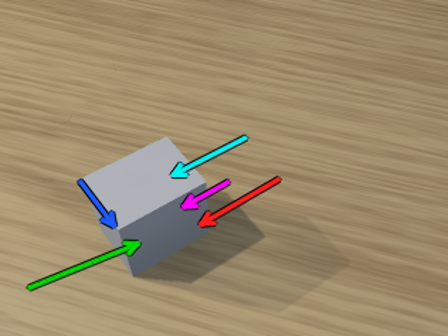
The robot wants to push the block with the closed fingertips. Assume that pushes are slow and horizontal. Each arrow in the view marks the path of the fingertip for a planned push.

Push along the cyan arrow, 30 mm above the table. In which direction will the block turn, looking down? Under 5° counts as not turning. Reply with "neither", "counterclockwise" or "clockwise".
neither
